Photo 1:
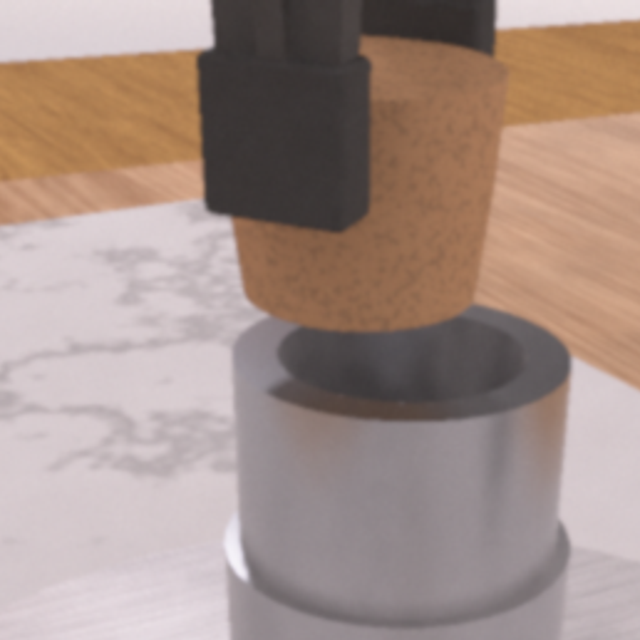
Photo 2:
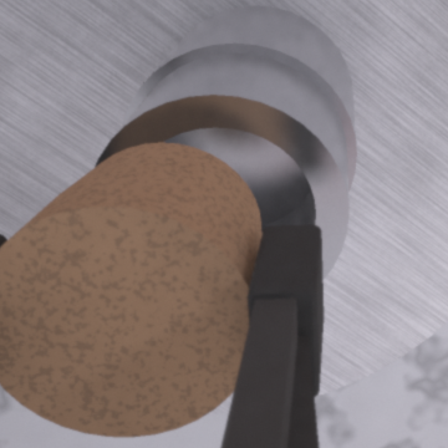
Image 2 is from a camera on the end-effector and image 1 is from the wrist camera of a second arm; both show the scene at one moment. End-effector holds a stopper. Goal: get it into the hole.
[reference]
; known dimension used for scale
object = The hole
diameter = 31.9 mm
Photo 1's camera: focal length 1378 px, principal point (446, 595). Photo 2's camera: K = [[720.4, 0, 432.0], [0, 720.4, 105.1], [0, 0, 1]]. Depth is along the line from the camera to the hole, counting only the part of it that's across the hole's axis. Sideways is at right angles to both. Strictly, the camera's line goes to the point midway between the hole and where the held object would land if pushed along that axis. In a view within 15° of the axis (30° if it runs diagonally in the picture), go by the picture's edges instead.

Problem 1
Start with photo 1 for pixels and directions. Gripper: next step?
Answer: Shift the stopper 5.4 mm right and 4.4 mm farther from the camera. Then guide it straight in.
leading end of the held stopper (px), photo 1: (359, 288)
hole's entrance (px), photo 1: (402, 352)
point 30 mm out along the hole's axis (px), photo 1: (408, 107)
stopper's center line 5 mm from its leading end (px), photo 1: (360, 247)
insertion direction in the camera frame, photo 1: [-0.04, 0.85, 0.52]
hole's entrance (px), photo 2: (221, 215)
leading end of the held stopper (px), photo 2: (169, 226)
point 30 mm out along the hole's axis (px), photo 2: (185, 322)
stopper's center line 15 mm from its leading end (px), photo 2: (142, 280)
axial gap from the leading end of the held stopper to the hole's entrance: 9.8 mm
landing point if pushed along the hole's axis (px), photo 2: (182, 198)
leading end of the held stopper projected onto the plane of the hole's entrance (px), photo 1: (359, 364)
